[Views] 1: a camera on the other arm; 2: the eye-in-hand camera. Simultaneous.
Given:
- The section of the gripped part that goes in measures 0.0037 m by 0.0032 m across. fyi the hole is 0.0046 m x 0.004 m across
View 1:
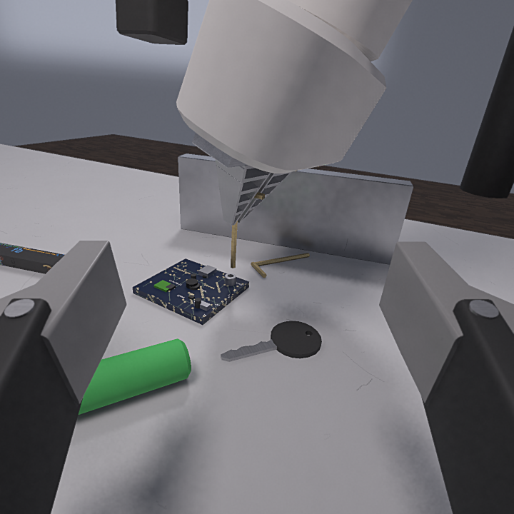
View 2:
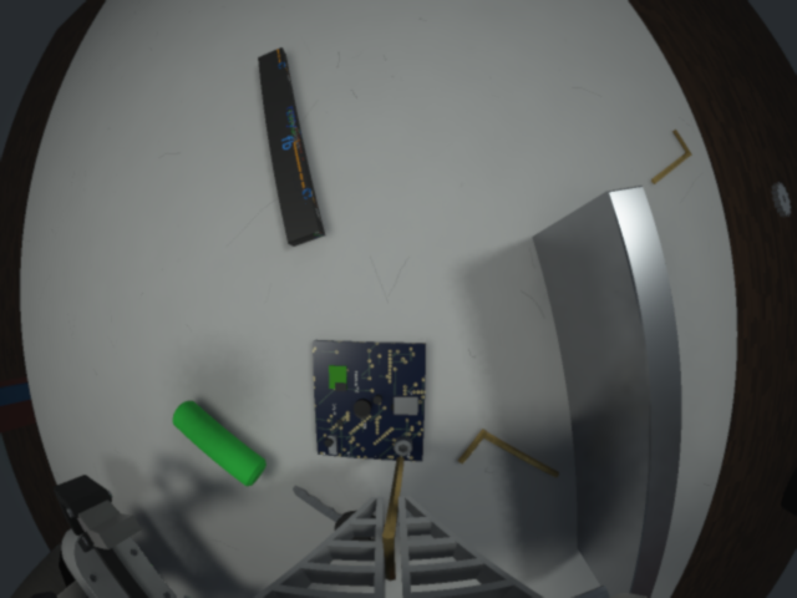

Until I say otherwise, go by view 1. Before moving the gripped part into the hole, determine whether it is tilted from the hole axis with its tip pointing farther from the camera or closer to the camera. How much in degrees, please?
0°

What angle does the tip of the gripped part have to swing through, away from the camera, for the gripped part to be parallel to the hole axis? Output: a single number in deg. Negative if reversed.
0

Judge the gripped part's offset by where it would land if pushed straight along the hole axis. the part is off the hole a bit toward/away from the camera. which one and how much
toward, 1.7 mm

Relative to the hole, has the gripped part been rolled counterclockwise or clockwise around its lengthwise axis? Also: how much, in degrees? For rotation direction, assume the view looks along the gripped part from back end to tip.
Can't tell exactly from this view: somewhere between 4° clockwise and 34° counterclockwise. A closer look or another angle would help.
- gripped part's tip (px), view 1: (232, 267)
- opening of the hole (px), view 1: (230, 275)
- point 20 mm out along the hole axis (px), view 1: (231, 248)
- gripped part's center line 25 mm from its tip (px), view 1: (234, 231)
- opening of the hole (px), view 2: (403, 448)
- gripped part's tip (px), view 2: (400, 459)
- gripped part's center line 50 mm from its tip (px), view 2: (388, 537)
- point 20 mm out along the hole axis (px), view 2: (400, 470)
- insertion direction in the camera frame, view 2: [0.06, 0.02, 1.00]
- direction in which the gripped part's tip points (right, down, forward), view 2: [0.07, 0.01, 1.00]
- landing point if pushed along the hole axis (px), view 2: (401, 452)
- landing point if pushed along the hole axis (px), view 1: (232, 277)
